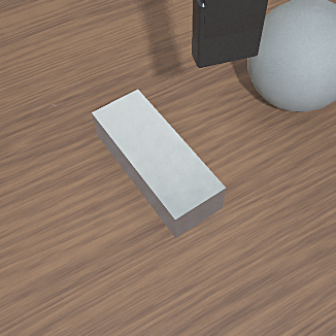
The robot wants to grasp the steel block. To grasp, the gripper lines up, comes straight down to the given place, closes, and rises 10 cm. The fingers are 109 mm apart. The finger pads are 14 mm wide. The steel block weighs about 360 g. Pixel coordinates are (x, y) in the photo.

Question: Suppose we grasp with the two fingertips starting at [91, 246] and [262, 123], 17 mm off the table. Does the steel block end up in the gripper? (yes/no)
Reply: yes
